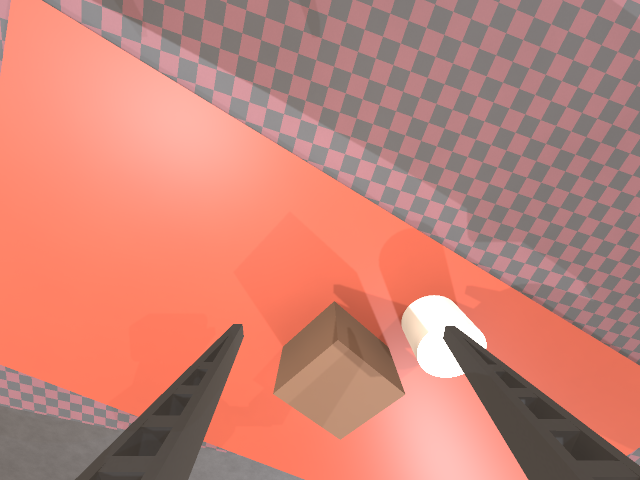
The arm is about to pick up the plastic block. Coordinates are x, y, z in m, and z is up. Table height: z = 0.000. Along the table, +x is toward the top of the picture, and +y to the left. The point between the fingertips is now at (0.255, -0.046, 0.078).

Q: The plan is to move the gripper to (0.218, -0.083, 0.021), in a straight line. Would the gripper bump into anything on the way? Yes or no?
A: Yes

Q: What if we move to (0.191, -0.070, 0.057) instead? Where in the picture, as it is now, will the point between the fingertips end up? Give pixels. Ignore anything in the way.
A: (377, 396)

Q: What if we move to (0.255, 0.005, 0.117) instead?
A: (171, 427)
